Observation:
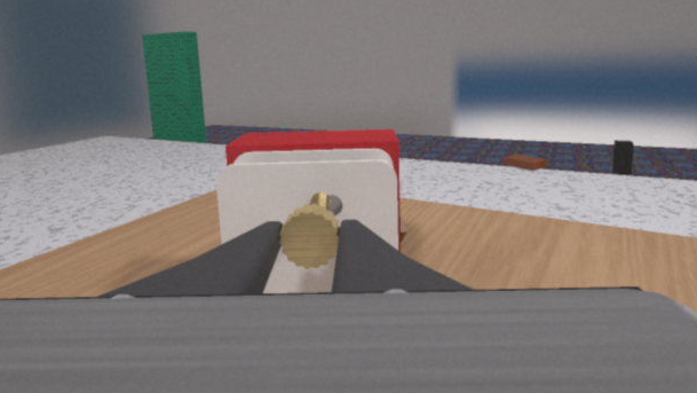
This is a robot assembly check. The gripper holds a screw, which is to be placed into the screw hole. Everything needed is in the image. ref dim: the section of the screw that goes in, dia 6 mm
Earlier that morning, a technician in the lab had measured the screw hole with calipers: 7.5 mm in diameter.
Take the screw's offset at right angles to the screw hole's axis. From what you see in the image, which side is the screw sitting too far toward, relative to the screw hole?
The left

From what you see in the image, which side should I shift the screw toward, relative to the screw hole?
The right

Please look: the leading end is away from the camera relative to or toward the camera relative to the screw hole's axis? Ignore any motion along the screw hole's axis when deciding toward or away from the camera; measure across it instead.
toward

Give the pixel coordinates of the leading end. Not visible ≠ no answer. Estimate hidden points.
(320,201)

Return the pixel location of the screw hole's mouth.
(330,206)

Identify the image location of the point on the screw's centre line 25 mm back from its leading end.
(311,234)

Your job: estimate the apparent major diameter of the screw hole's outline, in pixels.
25 px

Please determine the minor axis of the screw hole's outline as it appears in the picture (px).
23 px

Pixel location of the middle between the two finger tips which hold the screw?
(312,230)

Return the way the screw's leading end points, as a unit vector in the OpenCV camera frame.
[0.02, -0.16, 0.99]

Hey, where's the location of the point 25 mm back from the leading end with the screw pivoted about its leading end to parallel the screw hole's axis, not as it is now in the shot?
(311,234)

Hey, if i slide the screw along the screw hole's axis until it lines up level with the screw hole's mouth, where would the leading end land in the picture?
(320,200)
